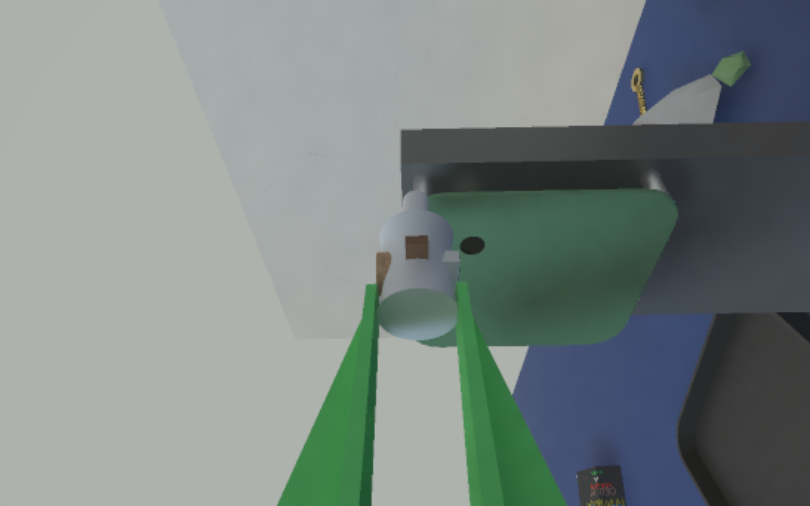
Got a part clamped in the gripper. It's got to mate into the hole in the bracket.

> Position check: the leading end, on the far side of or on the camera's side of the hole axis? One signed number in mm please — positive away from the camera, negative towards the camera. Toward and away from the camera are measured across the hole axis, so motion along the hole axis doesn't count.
-21.4
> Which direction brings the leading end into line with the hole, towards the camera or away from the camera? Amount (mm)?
Away, 21.4 mm
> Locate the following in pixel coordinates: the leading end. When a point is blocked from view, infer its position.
(415, 200)
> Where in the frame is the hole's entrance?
(472, 245)
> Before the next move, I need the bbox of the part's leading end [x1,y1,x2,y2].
[403, 190, 428, 210]
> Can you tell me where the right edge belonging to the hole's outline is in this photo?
(485, 244)
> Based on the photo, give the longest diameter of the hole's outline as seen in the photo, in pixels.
25 px
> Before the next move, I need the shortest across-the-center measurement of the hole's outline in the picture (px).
18 px
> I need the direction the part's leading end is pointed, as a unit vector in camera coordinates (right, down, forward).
[-0.01, -0.79, 0.62]
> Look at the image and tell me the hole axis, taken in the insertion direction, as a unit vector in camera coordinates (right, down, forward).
[-0.01, -0.79, 0.62]
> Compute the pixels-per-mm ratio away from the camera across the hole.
2.6
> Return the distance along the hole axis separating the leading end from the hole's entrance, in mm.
4.6 mm
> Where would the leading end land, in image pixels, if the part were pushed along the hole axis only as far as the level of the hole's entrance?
(415, 188)
